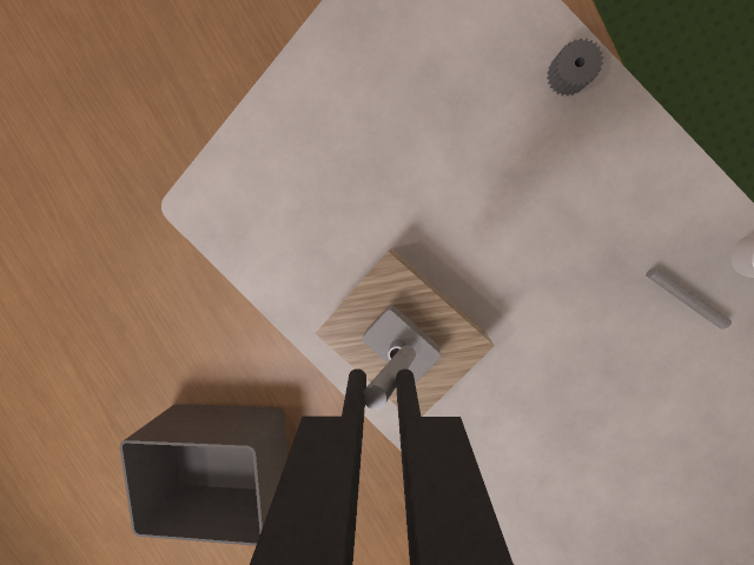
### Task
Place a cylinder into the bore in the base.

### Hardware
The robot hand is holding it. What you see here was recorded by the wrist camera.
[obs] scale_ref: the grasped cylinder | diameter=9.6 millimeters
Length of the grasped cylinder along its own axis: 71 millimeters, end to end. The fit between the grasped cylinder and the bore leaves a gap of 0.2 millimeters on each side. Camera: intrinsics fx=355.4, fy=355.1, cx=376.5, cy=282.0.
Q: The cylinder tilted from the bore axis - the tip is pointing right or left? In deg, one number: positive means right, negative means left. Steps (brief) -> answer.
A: Tip at [407, 353]
50 mm back along its center line: [387, 380]
If it were straight, that would be at [403, 393]
The difference has a component of 18.2 px left
At about 2.3 px/mm, that's 18.2 / 2.3 = 7.9 mm
Its back end leans asin(7.9 / 50) = 9° that way, so its tip points right
=> 9
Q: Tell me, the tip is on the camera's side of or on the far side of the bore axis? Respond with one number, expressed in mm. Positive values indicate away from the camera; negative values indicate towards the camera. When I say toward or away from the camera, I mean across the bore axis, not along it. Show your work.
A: Tip at [407, 353], bore at [397, 355]
Gap along the axis ≈ 39.2 mm
Pushed straight in, it lands at [409, 333]
Its miss has a component of 23.1 px towards the camera
Scale that way ≈ 1.39 px/mm
Offset = 23.1 / 1.39 = 16.6 mm
=> -16.6
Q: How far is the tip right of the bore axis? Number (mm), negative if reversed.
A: 6.3
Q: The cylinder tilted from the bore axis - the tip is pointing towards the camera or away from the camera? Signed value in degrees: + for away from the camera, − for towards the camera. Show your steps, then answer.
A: Tip at [407, 353]
50 mm back along its center line: [387, 380]
If it were straight, that would be at [403, 393]
The difference has a component of 9.2 px towards the camera
At about 2.15 px/mm, that's 9.2 / 2.15 = 4.3 mm
Its back end leans asin(4.3 / 50) = 5° that way, so its tip points away from the camera
=> 5
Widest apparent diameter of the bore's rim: 14 px
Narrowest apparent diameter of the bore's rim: 14 px
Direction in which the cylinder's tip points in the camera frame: [0.26, -0.04, 0.96]
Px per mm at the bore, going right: 1.5
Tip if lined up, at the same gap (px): [392, 378]
